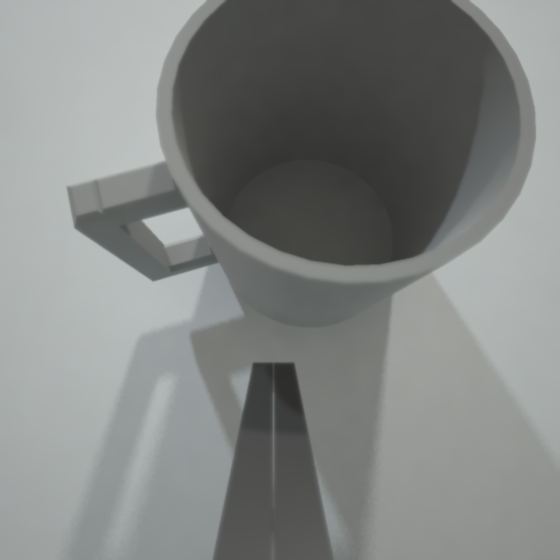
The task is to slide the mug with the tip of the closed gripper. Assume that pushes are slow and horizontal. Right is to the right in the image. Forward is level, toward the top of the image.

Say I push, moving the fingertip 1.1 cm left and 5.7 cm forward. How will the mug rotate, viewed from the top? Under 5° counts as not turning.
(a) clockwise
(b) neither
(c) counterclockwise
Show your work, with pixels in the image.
The push goes from (273, 371) to (241, 198).
In the image, it goes mostly up.
The center of mass is at (303, 206). Projected to the push's height, it's at (306, 192).
The push's line passes left of the center of mass.
Pushing up, left of the center of mass, turns it clockwise.
Answer: a

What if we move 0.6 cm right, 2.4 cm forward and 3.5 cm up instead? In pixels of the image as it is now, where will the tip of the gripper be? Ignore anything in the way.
(302, 266)

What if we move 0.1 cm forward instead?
(272, 369)
